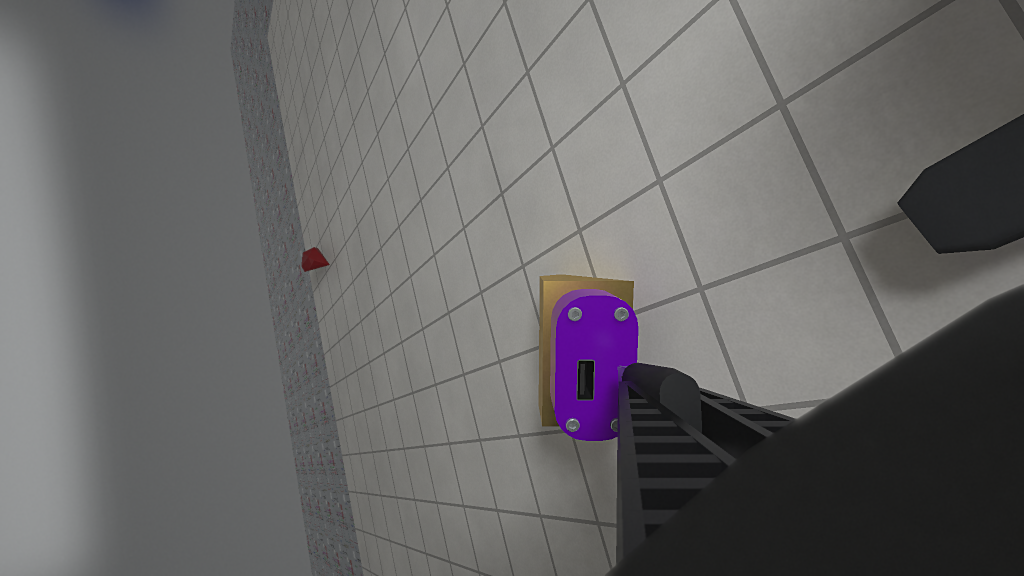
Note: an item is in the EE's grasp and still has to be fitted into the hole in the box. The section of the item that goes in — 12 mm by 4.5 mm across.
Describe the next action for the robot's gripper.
Swing the item's tail end 15 degrees down in the image, pivoting on its tip. Move the item 9 mm left and 2 mm down in the image. Then guide it straight in.

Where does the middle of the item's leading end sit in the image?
(626, 387)

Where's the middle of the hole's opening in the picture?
(585, 380)

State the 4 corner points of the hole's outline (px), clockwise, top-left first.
(578, 360), (594, 360), (592, 399), (577, 399)

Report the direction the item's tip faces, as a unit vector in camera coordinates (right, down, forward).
[0.03, 0.12, 0.99]

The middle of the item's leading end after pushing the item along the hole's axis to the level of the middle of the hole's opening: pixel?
(615, 374)

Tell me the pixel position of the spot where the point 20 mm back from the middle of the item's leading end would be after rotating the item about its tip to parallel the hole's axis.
(650, 419)

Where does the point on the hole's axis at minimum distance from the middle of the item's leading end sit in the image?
(593, 394)

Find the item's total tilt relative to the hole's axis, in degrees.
15
